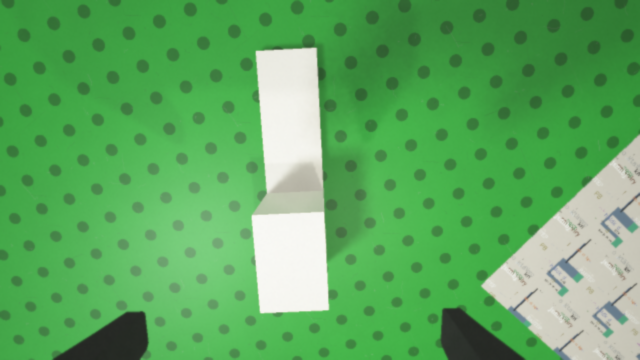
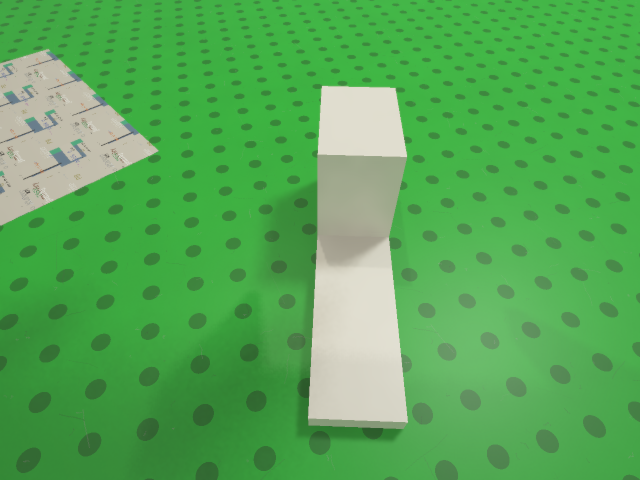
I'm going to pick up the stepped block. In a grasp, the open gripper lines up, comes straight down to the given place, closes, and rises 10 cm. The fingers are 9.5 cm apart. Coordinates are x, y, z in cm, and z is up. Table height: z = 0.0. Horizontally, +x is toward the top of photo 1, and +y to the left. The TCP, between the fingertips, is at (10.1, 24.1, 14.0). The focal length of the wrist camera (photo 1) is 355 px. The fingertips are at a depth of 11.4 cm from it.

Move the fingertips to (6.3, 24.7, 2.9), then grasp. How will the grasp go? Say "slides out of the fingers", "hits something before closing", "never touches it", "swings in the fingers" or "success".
success
